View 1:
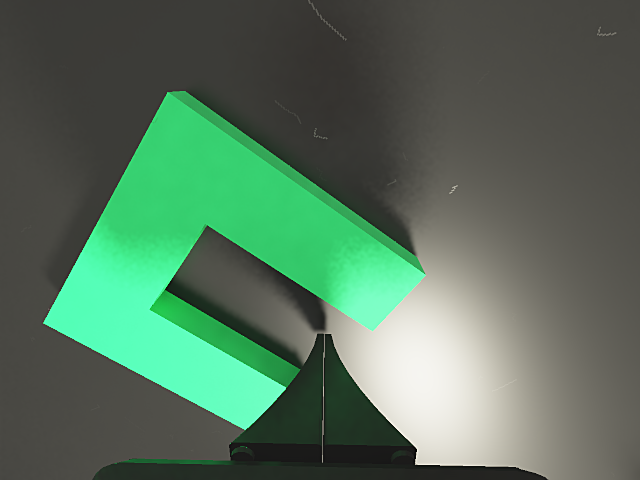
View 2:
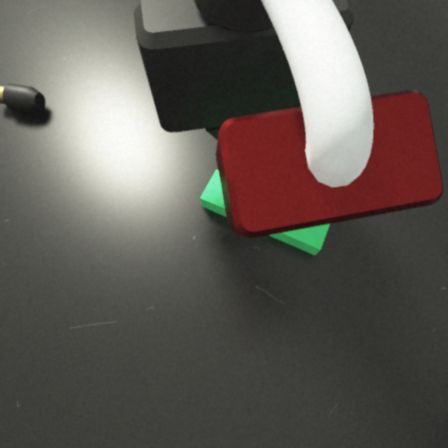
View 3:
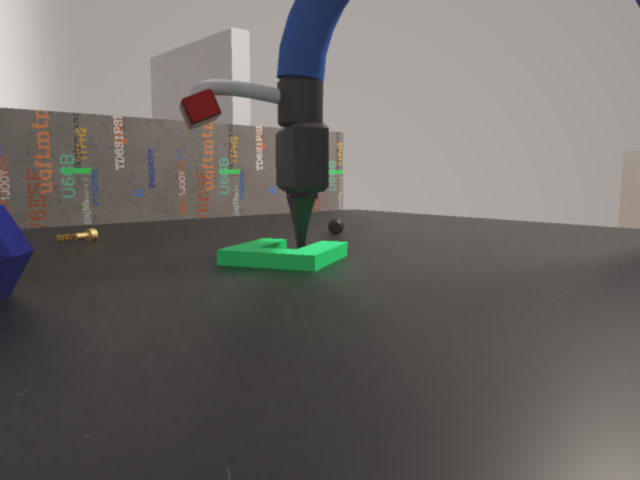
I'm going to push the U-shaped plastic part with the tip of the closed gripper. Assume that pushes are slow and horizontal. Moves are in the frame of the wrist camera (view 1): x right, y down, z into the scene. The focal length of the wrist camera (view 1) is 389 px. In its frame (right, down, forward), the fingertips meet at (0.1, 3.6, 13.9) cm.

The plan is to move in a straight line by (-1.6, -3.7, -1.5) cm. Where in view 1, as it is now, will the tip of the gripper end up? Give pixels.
(273, 236)

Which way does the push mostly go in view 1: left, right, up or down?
up

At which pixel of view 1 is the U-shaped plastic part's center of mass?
(218, 281)

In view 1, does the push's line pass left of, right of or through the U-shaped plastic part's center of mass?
Right of it

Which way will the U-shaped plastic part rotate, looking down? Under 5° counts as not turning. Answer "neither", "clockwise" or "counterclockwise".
counterclockwise
